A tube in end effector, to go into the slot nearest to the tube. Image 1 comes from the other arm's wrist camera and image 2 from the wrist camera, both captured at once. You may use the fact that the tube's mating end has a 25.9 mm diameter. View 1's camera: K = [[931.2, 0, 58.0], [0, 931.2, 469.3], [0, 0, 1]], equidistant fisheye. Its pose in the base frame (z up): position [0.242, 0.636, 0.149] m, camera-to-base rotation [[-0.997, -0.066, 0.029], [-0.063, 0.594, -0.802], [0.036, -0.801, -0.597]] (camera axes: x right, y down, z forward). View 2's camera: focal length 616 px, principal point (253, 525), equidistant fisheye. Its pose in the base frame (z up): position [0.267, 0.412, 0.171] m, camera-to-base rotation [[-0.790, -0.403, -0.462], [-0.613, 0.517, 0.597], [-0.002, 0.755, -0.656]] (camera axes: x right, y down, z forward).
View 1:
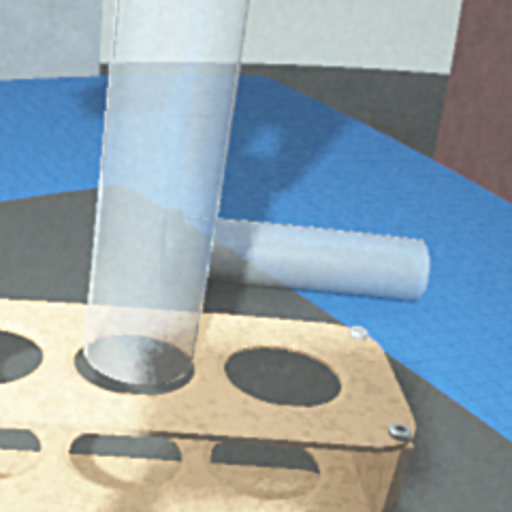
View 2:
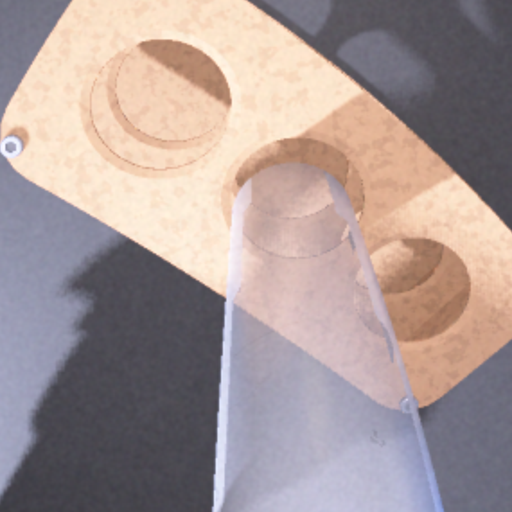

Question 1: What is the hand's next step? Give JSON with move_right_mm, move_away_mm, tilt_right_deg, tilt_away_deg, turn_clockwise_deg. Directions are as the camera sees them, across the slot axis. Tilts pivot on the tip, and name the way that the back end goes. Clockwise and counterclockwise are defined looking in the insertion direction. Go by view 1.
{"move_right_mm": -0.7, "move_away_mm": 2.8, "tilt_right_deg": -2, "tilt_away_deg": 2, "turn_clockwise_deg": 0}
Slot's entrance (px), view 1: (134, 360)
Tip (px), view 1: (138, 357)
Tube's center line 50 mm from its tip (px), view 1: (163, 157)
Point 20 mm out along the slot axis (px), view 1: (141, 285)
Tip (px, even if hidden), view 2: (292, 215)
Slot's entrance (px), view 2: (298, 201)
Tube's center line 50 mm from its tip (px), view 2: (308, 344)
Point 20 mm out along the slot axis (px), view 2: (304, 234)
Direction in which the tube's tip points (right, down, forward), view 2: [0.00, -0.79, 0.62]
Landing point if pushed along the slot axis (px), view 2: (291, 212)
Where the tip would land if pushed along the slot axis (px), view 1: (137, 366)
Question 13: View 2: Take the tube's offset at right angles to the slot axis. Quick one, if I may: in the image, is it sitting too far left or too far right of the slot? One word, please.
left
